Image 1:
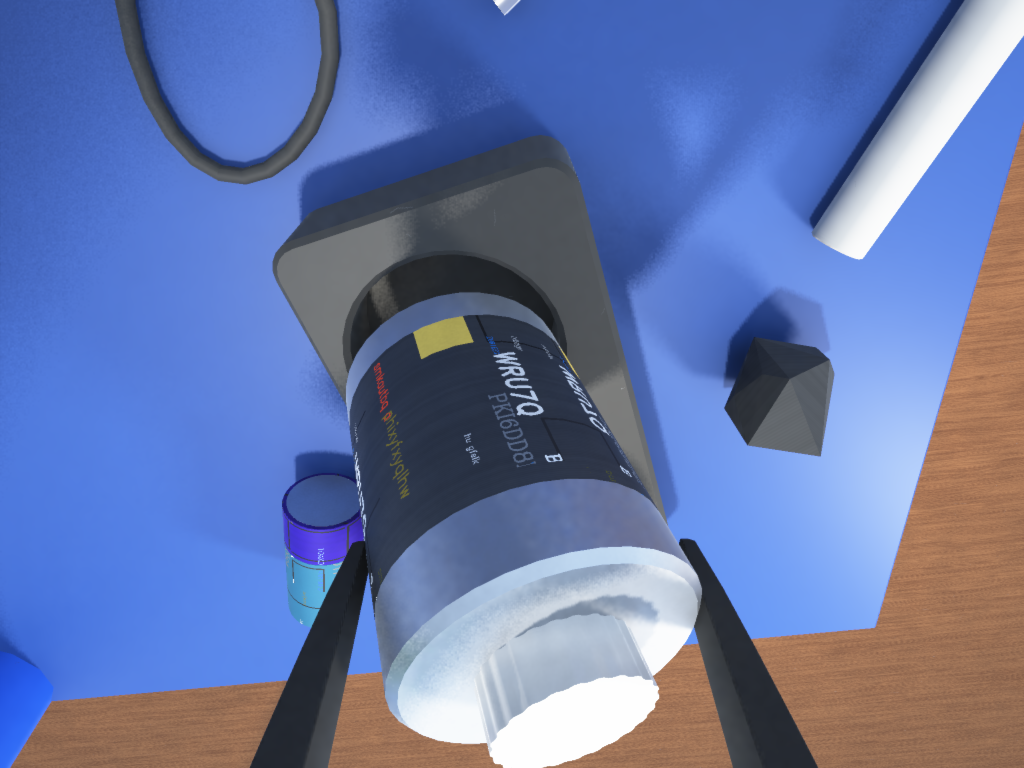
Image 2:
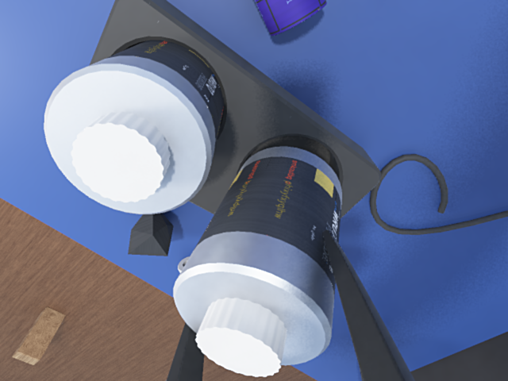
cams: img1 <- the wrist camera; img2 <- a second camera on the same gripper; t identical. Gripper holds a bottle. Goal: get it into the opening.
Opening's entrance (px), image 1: [455, 357]
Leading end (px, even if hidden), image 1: [456, 383]
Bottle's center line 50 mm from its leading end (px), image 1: [499, 506]
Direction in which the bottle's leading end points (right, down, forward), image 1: [-0.28, -0.61, 0.74]
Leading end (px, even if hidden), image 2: [288, 191]
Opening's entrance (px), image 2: [289, 184]
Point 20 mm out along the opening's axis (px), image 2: [292, 201]
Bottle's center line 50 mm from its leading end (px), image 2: [269, 249]
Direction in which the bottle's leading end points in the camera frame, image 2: [0.27, -0.58, 0.77]
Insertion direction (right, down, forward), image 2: [-0.01, -0.54, 0.84]
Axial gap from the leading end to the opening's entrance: 11.7 mm
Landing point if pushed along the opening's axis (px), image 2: [286, 182]
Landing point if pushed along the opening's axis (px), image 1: [458, 364]
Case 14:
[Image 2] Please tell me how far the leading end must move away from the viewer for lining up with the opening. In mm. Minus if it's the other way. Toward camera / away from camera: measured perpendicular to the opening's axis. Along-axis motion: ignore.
2.0
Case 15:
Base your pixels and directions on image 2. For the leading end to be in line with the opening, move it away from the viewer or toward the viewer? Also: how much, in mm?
Away, 2.0 mm
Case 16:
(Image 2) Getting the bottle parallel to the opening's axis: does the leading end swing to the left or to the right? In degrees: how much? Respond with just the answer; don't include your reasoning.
Left, 17 degrees
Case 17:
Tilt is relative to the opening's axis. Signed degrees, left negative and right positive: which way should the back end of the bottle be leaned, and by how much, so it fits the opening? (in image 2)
+17°
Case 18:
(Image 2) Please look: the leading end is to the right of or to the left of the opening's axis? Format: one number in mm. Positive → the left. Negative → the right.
1.7
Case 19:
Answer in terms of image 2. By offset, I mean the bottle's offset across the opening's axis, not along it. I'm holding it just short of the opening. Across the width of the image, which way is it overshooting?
To the left.
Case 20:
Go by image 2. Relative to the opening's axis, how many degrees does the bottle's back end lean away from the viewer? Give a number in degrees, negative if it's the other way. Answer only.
0
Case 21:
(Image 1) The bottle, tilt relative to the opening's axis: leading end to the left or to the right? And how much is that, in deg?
Left, 16 degrees
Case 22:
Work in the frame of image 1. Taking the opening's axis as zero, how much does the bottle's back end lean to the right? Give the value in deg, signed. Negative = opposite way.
16
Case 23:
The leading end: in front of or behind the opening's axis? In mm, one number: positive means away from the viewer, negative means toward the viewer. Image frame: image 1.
2.4
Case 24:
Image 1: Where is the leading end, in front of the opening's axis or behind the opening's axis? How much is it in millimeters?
Behind, 2.4 mm
